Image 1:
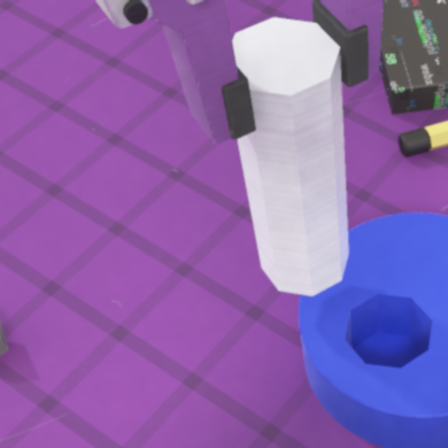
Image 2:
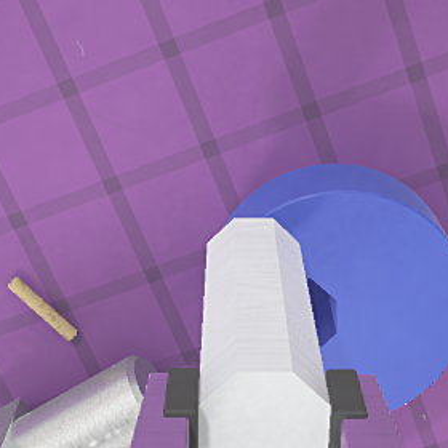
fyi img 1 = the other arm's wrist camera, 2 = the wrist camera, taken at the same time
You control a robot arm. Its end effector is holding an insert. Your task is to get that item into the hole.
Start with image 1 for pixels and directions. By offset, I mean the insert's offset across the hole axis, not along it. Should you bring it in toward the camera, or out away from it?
In toward the camera
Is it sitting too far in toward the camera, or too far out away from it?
Too far out away from it
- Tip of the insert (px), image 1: (305, 260)
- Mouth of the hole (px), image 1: (388, 330)
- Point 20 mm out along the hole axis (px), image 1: (389, 296)
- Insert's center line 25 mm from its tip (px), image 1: (299, 210)
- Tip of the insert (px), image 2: (253, 260)
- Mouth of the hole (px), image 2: (293, 318)
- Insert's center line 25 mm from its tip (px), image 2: (255, 299)
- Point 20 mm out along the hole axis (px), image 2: (297, 349)
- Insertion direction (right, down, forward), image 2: [0.01, -0.37, 0.93]
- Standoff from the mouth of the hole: 17.7 mm
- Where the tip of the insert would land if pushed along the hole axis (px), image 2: (251, 237)
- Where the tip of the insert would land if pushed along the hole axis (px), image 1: (309, 291)
